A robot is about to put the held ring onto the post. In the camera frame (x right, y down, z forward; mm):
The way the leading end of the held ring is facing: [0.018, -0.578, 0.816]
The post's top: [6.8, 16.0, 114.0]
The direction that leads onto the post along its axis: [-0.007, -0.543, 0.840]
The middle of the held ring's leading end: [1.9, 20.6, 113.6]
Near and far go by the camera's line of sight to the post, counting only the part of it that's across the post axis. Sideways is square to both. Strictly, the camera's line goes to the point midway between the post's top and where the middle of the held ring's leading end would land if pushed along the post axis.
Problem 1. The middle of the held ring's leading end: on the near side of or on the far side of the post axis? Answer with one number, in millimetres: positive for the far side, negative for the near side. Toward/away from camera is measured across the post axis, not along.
+3.4
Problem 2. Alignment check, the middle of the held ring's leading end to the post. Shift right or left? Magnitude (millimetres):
5.1 mm right
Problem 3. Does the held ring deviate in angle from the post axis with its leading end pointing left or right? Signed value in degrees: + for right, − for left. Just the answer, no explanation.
+2
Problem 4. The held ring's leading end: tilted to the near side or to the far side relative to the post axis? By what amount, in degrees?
2° to the near side
